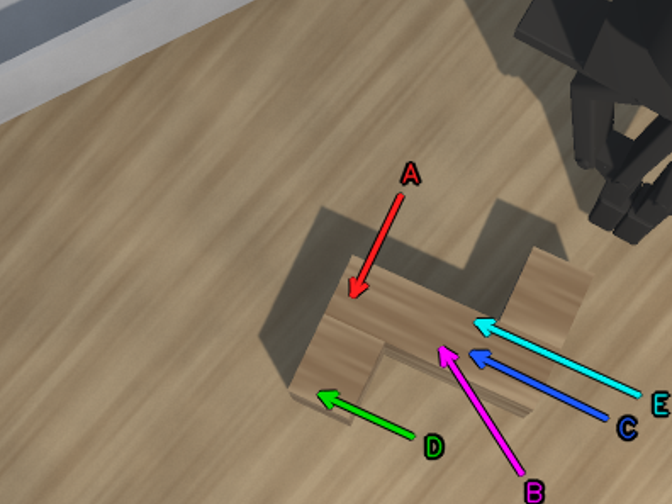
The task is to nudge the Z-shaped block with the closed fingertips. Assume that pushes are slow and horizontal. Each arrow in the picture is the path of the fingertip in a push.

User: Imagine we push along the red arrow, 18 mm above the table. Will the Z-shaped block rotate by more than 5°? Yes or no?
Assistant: Yes
